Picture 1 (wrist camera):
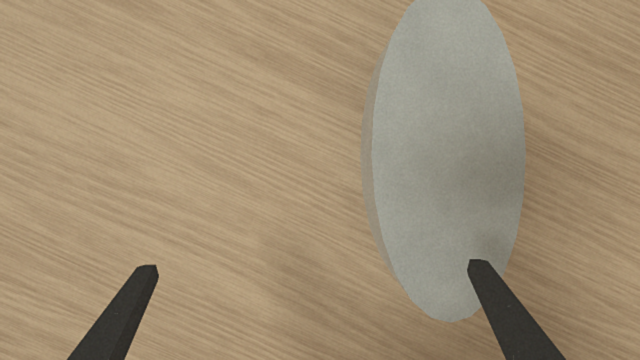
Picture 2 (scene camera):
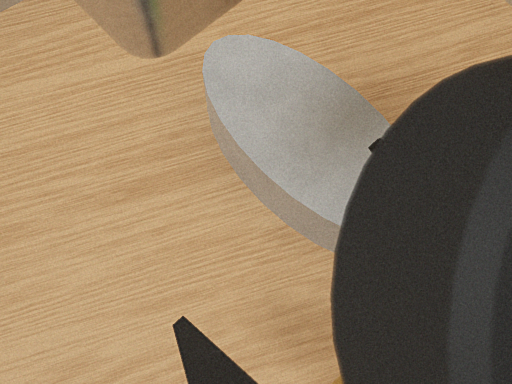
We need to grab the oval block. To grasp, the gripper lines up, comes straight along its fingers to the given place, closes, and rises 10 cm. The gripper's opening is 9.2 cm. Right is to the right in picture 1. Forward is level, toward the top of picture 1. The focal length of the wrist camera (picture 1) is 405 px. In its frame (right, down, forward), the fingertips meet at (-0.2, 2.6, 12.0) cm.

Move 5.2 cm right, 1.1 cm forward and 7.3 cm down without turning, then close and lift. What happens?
It's held firmly, and lifts cleanly.

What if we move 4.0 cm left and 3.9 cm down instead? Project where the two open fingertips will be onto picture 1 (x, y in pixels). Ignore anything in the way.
(93, 245) and (329, 242)

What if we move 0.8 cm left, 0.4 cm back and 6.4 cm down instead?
(193, 244) and (395, 241)

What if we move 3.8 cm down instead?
(195, 245) and (430, 242)

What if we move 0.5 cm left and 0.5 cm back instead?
(139, 287) and (450, 282)

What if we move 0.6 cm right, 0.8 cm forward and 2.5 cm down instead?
(199, 231) and (457, 227)

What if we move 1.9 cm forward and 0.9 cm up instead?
(144, 208) and (481, 203)

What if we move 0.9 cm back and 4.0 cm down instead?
(196, 268) and (428, 264)
